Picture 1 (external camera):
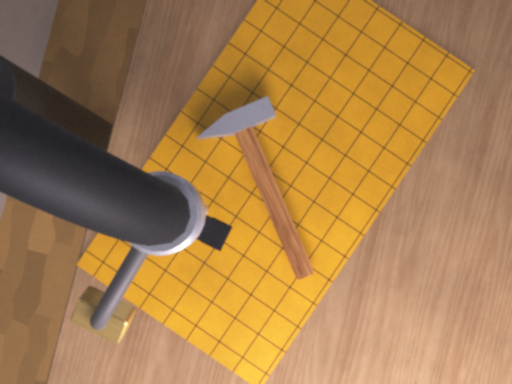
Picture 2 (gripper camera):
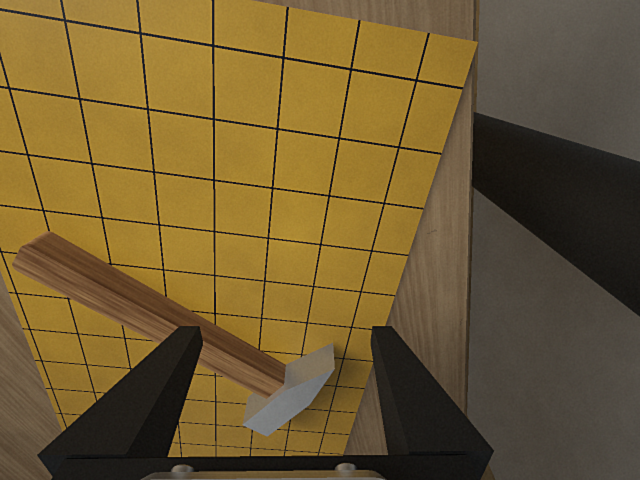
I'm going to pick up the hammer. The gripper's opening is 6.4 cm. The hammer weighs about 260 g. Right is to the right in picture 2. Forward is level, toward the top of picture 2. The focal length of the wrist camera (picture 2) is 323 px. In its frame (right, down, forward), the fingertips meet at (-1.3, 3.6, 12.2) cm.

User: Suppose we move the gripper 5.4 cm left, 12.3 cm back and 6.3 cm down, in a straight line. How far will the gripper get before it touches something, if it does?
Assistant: About 10.8 cm

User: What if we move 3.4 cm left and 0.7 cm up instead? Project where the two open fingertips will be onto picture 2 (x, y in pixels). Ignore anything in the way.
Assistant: (98, 349) and (279, 348)

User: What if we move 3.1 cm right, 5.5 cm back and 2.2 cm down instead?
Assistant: (292, 380) and (415, 379)
